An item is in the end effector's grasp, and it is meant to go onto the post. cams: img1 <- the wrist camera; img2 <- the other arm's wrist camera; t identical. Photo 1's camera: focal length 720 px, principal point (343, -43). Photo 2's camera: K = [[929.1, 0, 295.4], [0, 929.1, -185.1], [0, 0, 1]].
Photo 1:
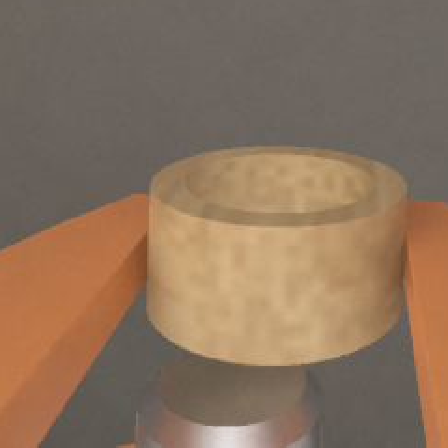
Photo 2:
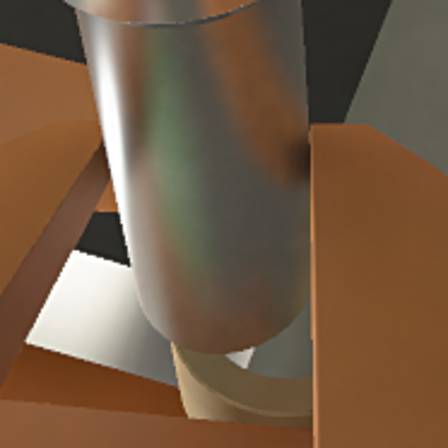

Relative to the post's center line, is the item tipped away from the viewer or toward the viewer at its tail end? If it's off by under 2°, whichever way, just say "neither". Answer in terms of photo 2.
neither

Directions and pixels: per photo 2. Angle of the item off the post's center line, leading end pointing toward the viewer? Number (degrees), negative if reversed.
-0.6

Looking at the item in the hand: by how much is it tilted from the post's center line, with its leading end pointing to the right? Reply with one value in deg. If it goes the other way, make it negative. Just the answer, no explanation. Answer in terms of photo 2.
+0.1

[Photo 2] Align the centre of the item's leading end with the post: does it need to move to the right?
No

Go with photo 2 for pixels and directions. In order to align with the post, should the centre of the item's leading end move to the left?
Yes

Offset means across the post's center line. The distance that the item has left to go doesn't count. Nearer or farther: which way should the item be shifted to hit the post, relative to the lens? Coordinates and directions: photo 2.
Nearer

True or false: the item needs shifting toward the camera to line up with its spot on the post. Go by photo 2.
True

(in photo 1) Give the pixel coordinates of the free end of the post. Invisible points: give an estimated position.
(232, 378)

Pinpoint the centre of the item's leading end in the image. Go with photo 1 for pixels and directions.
(276, 296)

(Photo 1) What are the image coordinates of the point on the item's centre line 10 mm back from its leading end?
(279, 212)

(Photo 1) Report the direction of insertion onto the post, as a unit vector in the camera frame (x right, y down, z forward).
[-0.05, 1.00, 0.00]

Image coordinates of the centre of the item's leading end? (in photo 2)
(291, 283)

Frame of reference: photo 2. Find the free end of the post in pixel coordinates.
(228, 275)

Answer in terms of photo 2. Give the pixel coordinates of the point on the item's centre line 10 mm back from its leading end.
(295, 334)

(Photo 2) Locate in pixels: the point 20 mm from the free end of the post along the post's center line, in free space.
(242, 376)

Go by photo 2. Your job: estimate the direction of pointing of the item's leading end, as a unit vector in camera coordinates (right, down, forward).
[-0.05, -0.87, -0.48]

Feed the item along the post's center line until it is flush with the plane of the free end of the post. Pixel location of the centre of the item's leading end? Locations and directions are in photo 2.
(288, 249)

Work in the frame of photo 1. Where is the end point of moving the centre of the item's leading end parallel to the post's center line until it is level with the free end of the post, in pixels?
(273, 349)

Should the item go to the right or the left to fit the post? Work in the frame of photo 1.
It should go to the left.
